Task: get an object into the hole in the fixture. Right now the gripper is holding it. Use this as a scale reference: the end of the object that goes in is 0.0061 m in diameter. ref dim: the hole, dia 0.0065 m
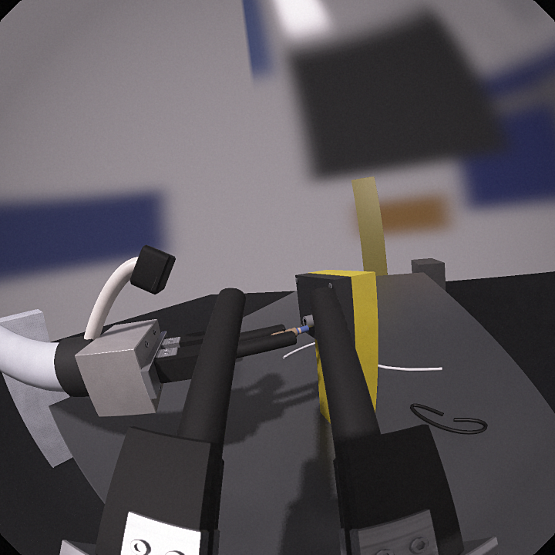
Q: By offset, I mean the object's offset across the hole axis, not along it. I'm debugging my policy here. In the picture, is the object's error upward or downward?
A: Downward
